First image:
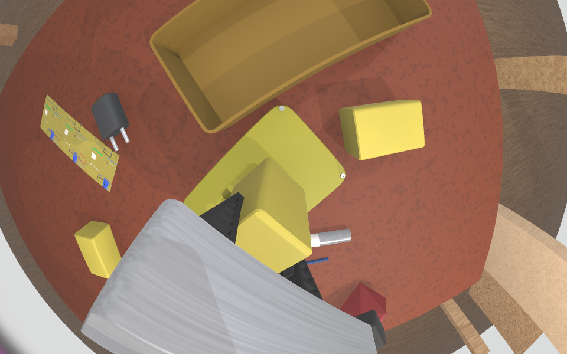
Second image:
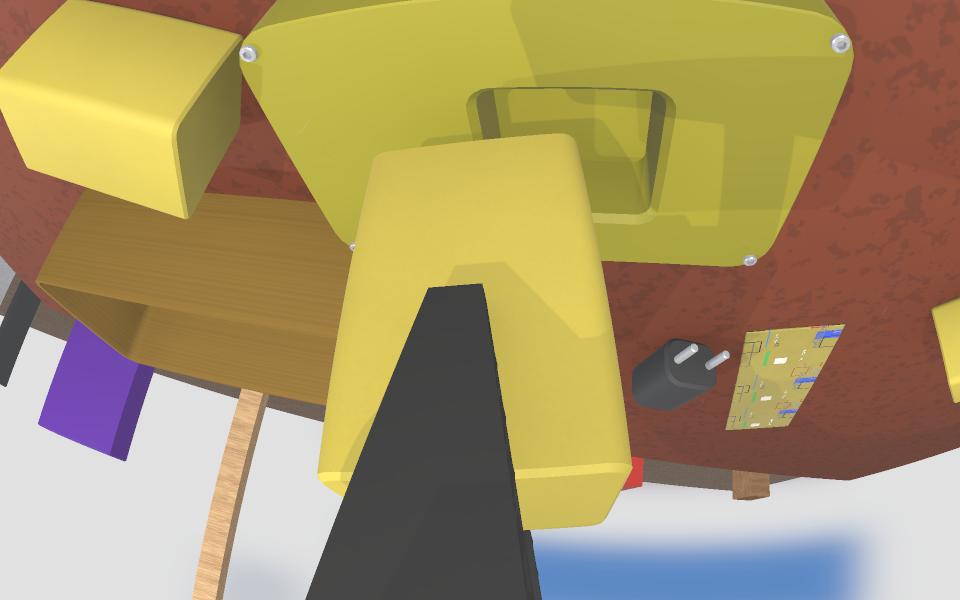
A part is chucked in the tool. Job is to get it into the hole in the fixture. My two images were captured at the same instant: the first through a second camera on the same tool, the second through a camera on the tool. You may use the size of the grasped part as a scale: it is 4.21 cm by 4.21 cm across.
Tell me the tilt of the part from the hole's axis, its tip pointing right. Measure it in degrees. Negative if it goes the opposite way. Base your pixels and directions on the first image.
1
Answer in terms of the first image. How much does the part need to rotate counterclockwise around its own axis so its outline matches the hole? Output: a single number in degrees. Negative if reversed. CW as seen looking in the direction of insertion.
1
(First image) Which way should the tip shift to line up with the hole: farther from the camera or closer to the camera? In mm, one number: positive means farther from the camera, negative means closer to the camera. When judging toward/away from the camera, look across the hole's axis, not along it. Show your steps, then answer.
The first image: tip at x=268, y=190, hole at x=252, y=196
The second image: tip at x=483, y=212, hole at x=572, y=163
Let g be the gap along the axis, d the offset away from the first image's camera, and s the offset to the right in the first image
s ≈ 12.3 mm
In the first image it looks -7.9 mm out along the axis: 0.4 g + 0.91 d - 0.07 s = -7.9
In the second image it looks 11.6 mm out along the axis: 0.71 g - 0.42 d - 0.57 s = 11.6
Solving: g = 17.2 mm, d = -15.3 mm
Answer: 15.3
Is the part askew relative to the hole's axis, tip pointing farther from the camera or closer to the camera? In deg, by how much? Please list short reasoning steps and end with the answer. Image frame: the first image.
If it were straight, the part would be seen about 21° from end-on
It's seen about 31° from end-on
Its back end leans 31 - 21 = 10° farther from the camera, so its tip points closer to the camera
Answer: closer, 10°
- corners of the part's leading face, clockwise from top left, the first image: x=233, y=188, x=269, y=156, x=304, y=191, x=268, y=218
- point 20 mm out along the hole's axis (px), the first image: x=250, y=206
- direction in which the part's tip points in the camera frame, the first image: [0.01, -0.46, 0.89]
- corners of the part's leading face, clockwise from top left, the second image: x=374, y=154, x=572, y=133, x=571, y=261, x=417, y=273
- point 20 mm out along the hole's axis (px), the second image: x=569, y=227
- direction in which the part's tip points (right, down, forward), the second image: [0.00, -0.82, 0.58]
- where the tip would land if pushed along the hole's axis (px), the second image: x=492, y=158
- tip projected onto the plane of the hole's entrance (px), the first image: x=269, y=183
